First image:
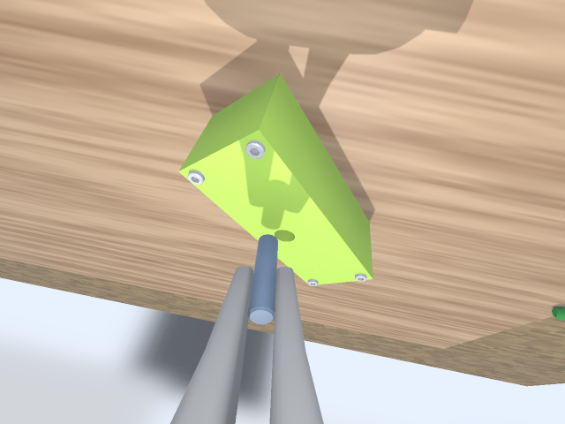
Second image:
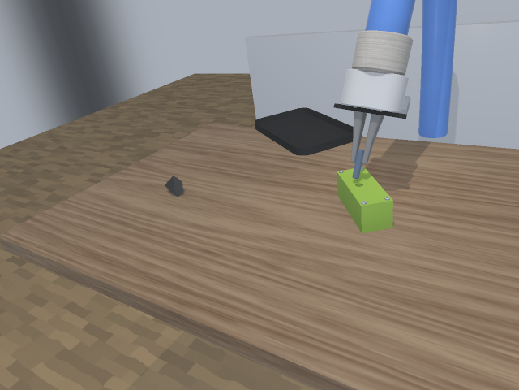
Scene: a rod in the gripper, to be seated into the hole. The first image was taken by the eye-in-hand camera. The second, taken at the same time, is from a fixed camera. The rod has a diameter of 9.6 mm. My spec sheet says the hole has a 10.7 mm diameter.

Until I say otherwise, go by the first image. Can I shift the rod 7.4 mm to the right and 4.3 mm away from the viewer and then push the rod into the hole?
No. Swing the rod's tail end 5.6° to the left and 20.0° away from the viewer, pivoting on its tip. Then make that move, and slide it straight in.
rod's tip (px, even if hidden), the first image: (268, 241)
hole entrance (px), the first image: (284, 235)
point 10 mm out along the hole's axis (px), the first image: (281, 252)
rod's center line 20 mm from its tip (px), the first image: (265, 271)
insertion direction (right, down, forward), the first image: [0.16, -0.77, 0.61]
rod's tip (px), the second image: (355, 178)
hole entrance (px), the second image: (359, 185)
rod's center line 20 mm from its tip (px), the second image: (358, 164)
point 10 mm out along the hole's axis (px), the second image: (359, 178)
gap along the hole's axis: 7.6 mm
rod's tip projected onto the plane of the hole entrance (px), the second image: (355, 182)
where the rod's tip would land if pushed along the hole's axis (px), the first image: (271, 228)
